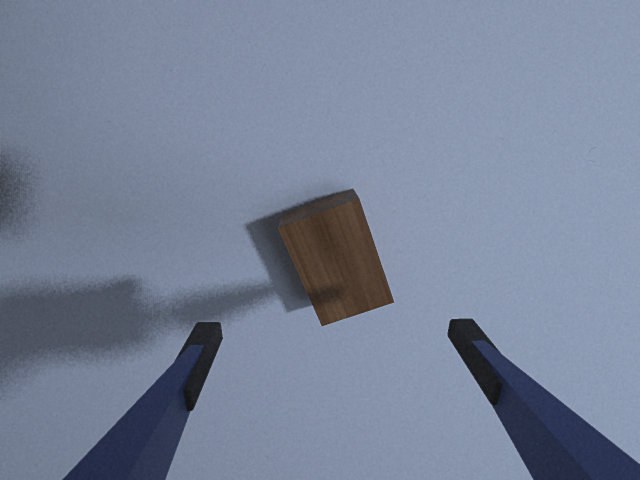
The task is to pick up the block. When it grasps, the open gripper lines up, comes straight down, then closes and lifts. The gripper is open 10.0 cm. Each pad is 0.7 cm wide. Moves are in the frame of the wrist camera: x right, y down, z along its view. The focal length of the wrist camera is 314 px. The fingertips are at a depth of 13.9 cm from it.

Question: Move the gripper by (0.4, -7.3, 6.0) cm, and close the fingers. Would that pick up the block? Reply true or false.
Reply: false

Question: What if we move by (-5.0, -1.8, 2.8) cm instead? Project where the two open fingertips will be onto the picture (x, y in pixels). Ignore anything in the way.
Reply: (143, 281) and (332, 279)

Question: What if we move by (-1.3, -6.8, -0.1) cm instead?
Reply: (192, 174) and (420, 174)

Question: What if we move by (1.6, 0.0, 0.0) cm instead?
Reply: (257, 330) and (482, 327)

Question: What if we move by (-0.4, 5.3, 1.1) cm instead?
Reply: (221, 434) and (430, 430)

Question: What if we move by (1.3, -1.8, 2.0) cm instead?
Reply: (260, 283) and (457, 281)

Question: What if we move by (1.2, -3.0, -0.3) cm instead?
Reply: (248, 262) and (478, 260)

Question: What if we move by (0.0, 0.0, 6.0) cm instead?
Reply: (251, 303) and (409, 301)
